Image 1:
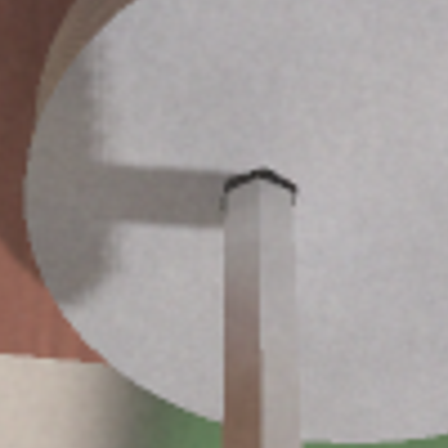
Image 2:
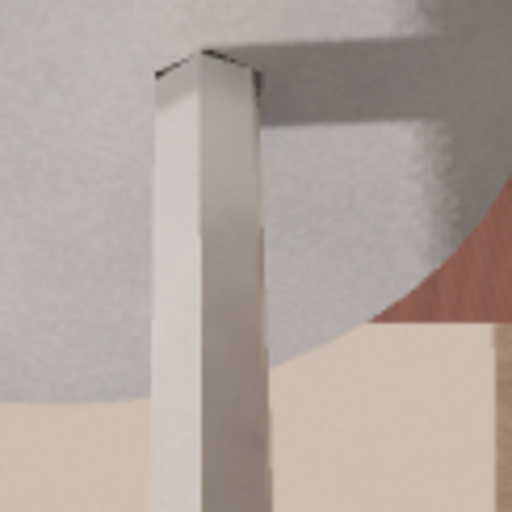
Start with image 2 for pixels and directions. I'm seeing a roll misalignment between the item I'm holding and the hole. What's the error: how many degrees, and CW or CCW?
9.4° CCW
